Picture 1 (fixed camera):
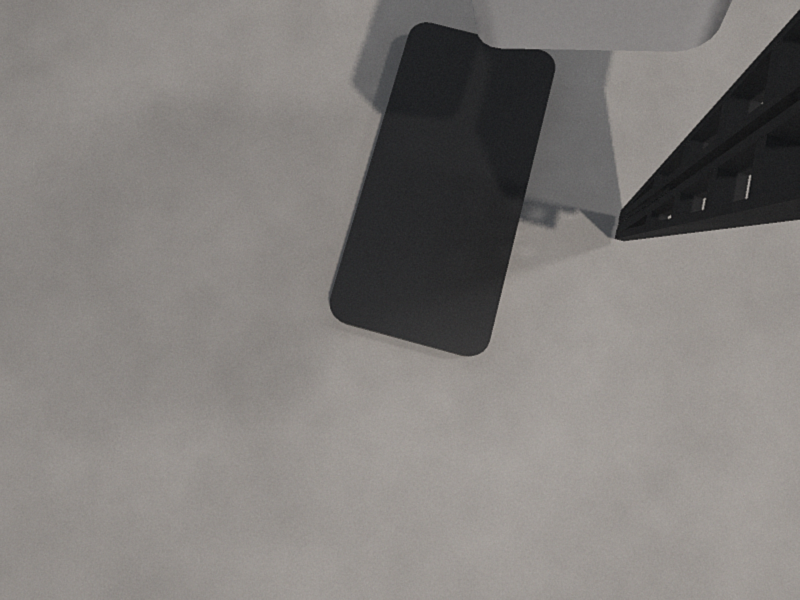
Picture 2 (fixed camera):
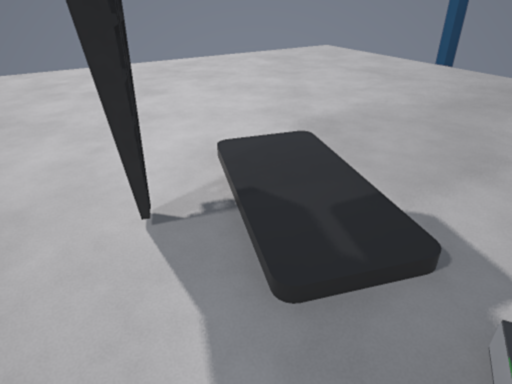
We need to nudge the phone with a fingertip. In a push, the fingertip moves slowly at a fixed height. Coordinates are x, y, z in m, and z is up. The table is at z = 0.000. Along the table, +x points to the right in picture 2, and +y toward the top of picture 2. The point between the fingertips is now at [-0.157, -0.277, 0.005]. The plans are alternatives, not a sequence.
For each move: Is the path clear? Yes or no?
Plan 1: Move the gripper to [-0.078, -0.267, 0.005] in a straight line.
No
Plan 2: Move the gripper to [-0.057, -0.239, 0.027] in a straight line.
Yes
